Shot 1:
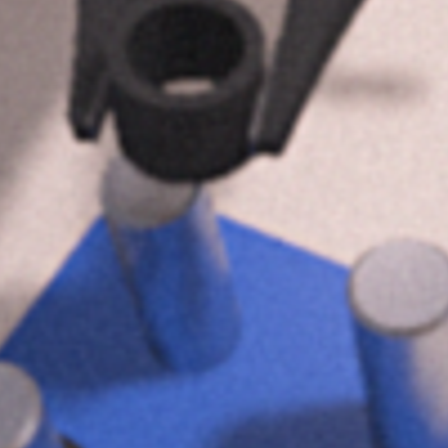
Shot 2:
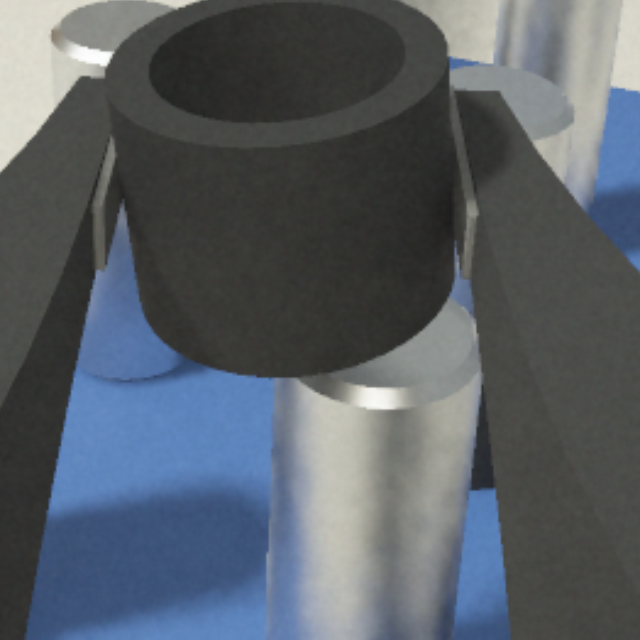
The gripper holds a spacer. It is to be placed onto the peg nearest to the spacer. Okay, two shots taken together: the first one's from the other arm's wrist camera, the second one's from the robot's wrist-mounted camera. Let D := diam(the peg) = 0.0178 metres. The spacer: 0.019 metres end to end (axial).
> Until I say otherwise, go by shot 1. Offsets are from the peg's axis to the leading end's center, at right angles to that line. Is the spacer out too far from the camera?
Yes
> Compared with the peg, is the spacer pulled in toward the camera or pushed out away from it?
Pushed out
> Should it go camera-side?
Yes.
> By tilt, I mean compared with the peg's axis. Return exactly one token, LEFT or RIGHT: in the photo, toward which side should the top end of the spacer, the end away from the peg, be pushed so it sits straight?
LEFT
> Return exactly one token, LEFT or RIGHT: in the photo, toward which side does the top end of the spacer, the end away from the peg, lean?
RIGHT
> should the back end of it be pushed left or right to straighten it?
left
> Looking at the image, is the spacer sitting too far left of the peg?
No
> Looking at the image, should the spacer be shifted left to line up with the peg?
Yes
